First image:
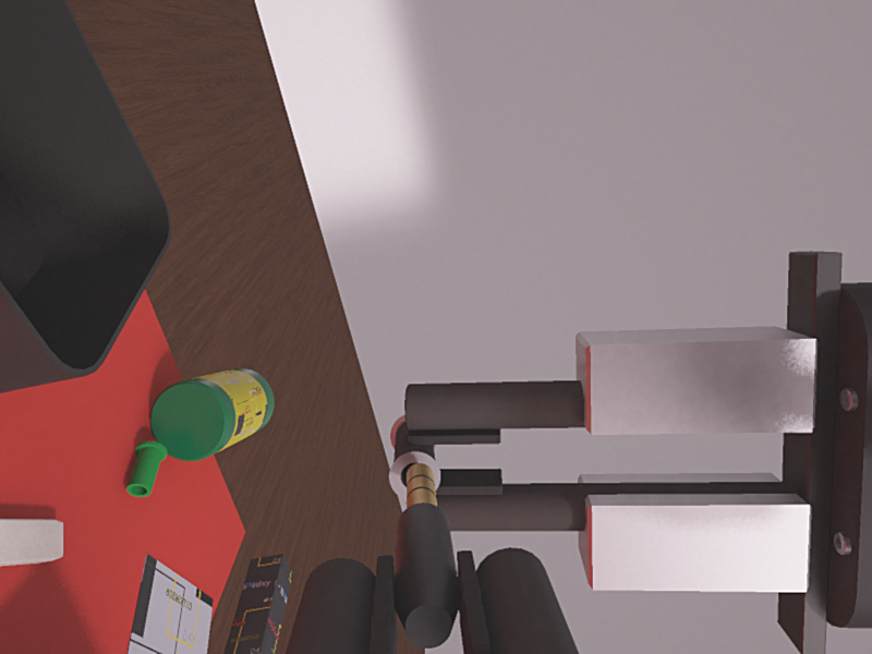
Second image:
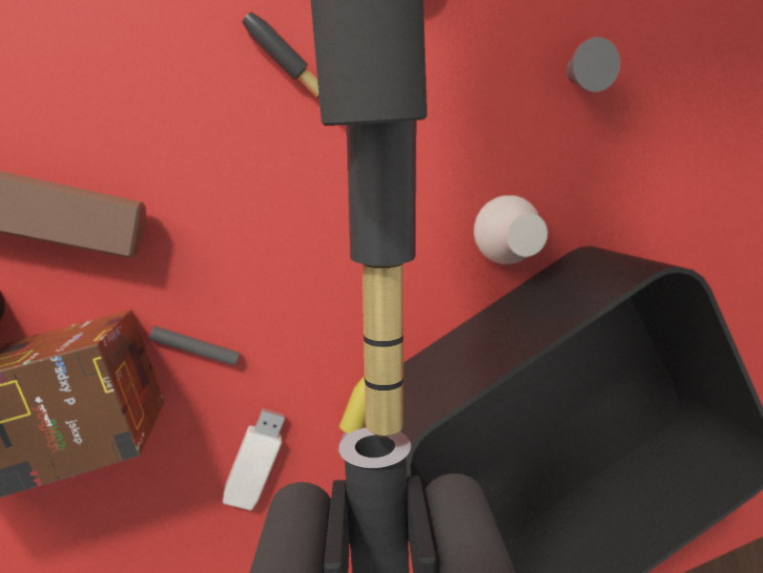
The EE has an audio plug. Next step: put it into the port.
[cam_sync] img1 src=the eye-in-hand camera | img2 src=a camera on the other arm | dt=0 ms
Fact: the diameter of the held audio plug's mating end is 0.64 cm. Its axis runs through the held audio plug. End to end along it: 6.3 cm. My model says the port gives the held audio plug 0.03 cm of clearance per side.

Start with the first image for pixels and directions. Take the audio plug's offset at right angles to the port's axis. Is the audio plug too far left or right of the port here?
right
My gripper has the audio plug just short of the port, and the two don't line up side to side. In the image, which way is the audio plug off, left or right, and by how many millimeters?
Right, 1.2 mm
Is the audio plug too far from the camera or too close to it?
Too close to the camera, by 1.8 mm.
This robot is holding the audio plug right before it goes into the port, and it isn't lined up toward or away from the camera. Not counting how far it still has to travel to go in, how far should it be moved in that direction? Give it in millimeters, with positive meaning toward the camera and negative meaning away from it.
-1.8 mm
